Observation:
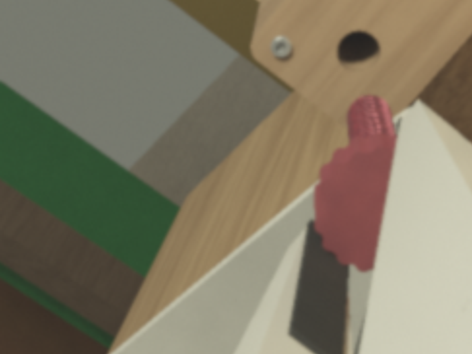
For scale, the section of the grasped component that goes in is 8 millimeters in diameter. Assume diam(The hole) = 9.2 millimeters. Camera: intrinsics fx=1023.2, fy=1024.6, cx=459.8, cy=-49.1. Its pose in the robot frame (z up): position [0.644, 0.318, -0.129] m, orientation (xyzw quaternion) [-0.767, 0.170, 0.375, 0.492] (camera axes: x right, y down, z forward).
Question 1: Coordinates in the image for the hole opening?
(358, 51)
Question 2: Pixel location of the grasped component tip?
(369, 115)
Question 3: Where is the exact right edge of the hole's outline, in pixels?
(380, 48)
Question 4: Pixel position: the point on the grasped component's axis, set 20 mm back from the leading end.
(375, 160)
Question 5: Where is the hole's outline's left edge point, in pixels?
(336, 54)
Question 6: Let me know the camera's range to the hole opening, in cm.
21.4 cm
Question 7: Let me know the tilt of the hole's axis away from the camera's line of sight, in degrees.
17
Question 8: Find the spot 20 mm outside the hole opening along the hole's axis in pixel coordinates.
(362, 83)
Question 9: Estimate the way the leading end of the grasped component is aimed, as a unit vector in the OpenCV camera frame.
[-0.14, -0.20, 0.97]
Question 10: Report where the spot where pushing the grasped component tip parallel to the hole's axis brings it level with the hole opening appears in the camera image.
(361, 56)
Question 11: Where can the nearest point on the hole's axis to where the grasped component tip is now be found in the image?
(366, 109)
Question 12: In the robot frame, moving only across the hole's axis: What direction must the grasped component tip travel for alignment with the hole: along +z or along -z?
+z
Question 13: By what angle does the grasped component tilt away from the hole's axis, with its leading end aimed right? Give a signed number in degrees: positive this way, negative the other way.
0
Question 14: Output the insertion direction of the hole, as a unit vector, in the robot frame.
[-0.36, 0.93, 0.00]
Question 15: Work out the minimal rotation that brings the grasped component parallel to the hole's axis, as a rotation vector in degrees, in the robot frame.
[0, 0, 0]
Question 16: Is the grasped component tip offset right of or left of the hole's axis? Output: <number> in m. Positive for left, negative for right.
0.000
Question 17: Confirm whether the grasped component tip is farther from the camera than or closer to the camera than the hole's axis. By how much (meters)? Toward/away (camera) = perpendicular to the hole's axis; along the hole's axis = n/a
0.001 m farther
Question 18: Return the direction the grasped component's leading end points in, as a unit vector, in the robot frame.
[-0.36, 0.93, 0.00]
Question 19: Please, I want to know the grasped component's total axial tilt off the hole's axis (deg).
0
